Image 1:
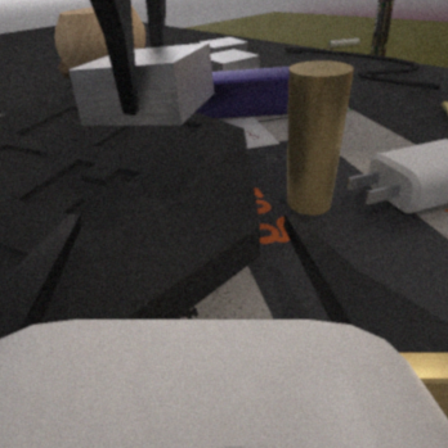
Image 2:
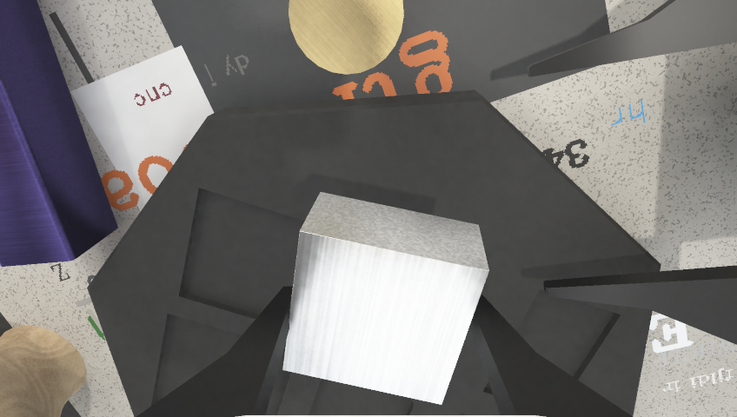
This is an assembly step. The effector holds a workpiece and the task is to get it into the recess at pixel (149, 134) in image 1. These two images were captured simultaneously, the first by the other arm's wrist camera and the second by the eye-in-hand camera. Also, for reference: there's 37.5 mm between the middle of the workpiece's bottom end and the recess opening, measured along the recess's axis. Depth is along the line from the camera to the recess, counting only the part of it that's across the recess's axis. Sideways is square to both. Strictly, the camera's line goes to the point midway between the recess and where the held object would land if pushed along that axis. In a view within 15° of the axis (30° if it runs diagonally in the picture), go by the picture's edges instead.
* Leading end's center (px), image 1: (152,108)
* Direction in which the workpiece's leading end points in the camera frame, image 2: [0.11, -0.43, 0.90]
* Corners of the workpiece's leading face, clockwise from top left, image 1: (82,125), (131,95), (214,92), (181,125)
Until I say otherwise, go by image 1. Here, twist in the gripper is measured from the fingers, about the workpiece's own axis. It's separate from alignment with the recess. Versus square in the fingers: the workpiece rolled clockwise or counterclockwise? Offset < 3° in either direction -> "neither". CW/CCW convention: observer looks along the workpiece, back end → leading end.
Clockwise
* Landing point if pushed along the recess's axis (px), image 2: (386,223)
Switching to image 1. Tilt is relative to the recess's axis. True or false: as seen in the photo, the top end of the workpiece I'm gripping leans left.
True
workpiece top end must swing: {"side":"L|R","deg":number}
{"side":"R","deg":2}
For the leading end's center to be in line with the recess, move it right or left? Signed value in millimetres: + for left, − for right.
3
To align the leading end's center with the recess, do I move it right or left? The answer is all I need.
Left
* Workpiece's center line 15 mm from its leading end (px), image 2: (379,304)
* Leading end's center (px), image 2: (384,273)
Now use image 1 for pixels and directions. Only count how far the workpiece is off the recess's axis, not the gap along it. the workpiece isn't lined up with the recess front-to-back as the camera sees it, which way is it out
forward, toward the camera
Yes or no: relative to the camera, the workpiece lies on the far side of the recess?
No
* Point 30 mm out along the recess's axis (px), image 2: (223,307)
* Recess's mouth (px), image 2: (250,263)
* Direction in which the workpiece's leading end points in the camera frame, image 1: [0.13, 0.92, 0.38]
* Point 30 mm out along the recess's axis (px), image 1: (144,88)
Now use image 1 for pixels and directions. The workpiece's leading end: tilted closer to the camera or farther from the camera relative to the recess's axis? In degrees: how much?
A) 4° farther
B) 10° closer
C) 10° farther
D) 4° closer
D
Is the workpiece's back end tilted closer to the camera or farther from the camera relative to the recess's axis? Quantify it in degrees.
4° farther
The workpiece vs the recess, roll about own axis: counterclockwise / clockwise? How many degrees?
8° counterclockwise
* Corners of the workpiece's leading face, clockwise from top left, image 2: (320,191), (478,224), (439,345), (303,316)
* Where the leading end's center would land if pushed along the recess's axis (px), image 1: (160,179)
